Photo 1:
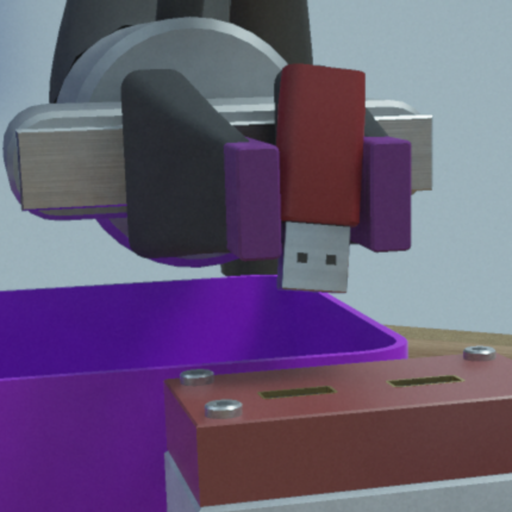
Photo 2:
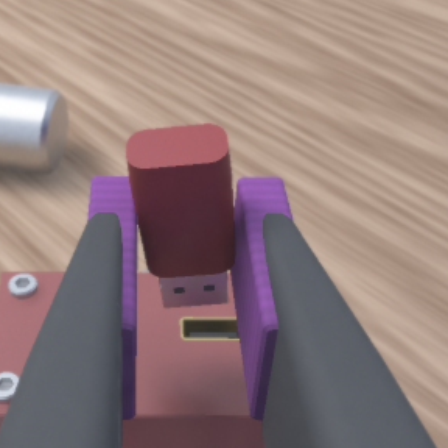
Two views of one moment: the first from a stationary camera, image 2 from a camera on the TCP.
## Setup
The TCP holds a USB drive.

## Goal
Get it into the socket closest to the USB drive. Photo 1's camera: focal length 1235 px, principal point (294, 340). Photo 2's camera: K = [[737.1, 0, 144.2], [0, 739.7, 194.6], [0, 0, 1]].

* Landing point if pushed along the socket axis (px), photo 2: (191, 353)
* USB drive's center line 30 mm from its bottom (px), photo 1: (321, 123)
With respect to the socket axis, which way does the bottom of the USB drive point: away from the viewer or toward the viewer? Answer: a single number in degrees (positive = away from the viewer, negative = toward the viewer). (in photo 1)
-11
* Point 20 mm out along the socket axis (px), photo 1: (293, 279)
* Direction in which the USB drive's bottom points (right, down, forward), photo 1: [-0.06, 1.00, 0.00]
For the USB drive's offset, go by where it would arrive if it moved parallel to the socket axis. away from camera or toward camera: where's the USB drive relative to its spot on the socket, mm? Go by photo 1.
away from camera, 7.4 mm
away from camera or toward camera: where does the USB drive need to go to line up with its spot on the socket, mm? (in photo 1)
toward camera, 7.4 mm
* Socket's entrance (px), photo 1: (297, 392)
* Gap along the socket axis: 1.67 cm
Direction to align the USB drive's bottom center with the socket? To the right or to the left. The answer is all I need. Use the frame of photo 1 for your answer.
Left
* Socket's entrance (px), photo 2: (213, 328)
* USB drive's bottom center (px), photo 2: (195, 296)
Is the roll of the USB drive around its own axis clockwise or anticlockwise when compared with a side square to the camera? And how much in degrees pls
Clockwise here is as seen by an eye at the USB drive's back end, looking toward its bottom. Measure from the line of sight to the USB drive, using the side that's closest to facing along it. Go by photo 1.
Anticlockwise, 15 degrees
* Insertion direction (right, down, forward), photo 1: [0.03, 0.98, 0.18]
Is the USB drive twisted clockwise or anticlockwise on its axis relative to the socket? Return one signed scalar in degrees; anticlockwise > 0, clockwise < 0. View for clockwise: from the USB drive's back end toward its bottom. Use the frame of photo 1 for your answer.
0
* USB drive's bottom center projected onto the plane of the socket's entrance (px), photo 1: (314, 382)
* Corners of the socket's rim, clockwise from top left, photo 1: (259, 392), (327, 386), (335, 392), (265, 398)
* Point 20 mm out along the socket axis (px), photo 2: (220, 258)
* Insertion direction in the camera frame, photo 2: [-0.01, 0.77, 0.64]
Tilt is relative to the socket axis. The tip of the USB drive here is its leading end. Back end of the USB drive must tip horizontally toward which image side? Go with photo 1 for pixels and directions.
Left
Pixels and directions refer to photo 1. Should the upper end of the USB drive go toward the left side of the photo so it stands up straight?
Yes
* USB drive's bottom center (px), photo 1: (311, 291)
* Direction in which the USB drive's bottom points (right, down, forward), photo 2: [0.12, 0.65, 0.75]
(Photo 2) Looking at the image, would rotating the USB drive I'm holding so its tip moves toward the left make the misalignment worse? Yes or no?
No
